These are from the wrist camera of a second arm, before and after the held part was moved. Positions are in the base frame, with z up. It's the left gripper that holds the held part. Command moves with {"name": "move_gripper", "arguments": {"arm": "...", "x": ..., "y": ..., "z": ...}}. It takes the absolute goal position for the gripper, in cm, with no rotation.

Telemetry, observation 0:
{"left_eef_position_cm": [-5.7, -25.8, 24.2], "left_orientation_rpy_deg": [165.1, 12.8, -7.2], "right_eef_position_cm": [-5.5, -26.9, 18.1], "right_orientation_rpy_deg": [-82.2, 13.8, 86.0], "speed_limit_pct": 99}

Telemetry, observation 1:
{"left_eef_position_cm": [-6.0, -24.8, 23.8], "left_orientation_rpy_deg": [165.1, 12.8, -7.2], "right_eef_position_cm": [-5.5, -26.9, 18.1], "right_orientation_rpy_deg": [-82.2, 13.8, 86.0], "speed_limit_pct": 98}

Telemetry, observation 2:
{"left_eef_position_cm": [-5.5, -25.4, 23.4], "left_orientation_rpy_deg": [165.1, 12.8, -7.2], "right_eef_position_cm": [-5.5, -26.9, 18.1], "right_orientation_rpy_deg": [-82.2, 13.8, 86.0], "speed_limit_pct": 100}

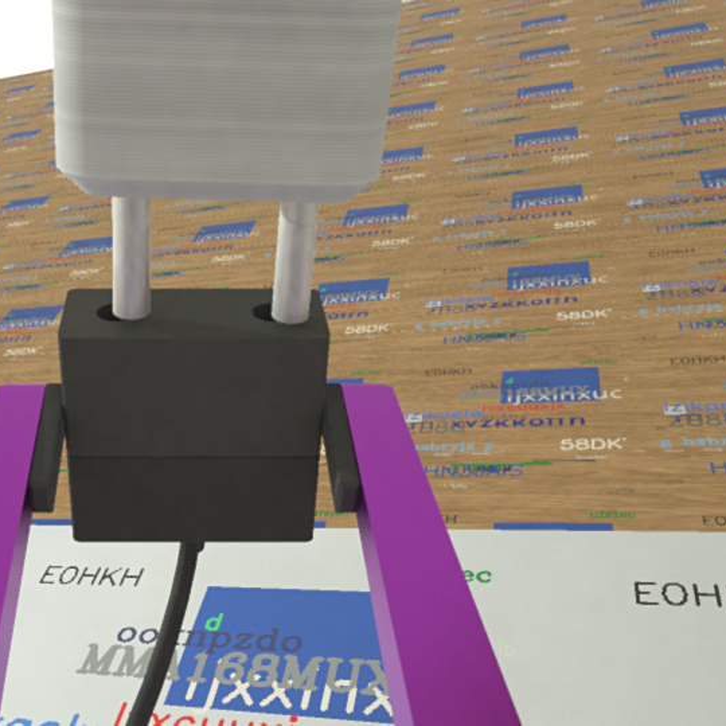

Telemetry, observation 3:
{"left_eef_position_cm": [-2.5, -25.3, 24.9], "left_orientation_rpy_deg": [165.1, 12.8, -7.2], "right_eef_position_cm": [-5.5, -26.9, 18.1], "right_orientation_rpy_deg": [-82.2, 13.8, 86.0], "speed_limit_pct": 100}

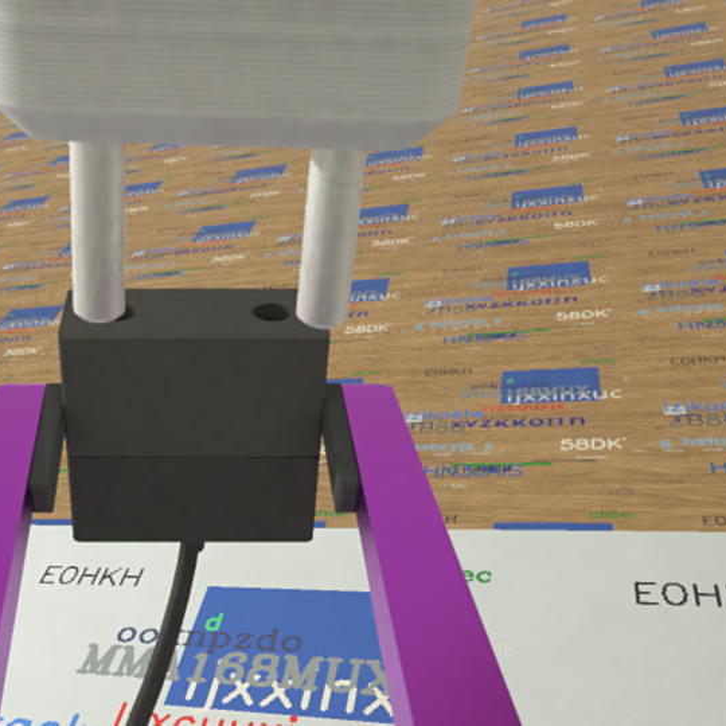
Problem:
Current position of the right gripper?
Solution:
[-5.5, -26.9, 18.1]
